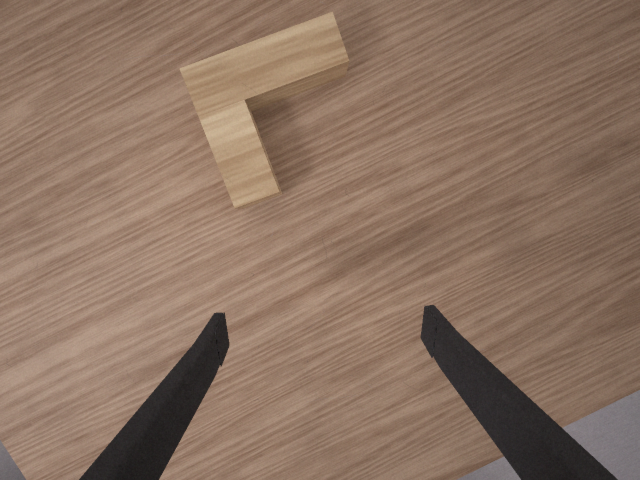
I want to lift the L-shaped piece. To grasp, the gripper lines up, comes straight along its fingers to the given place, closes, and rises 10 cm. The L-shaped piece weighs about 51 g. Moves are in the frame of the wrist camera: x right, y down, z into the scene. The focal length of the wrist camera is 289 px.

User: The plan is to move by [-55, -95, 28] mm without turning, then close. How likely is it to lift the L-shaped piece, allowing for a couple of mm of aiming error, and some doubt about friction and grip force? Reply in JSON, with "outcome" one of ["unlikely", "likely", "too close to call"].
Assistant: {"outcome": "likely"}

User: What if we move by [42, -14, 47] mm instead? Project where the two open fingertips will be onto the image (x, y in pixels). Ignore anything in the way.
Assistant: [310, 287] and [458, 283]

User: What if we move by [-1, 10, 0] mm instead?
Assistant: [225, 347] and [420, 340]
